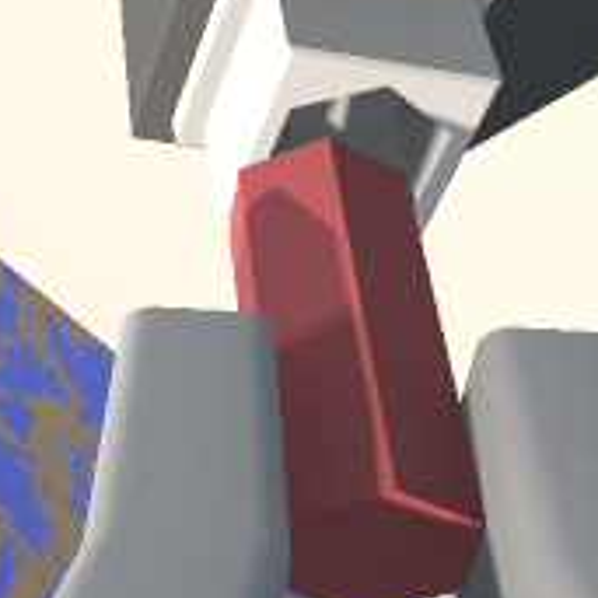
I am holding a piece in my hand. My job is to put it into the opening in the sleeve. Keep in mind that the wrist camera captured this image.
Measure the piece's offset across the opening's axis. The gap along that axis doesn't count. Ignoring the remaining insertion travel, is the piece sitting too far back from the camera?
No.
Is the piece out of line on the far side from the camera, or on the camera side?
On the camera side, 2.5 mm.
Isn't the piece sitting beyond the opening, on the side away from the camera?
No
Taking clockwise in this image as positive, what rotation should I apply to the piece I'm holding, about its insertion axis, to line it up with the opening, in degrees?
+11°
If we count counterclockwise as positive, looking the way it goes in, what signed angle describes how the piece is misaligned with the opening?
11°
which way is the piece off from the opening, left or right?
left
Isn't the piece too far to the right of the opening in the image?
No
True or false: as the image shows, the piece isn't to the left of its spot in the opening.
False
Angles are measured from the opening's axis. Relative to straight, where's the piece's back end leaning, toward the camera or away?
It's leaning away from the camera.
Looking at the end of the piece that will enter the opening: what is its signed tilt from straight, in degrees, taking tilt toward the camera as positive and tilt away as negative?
2°
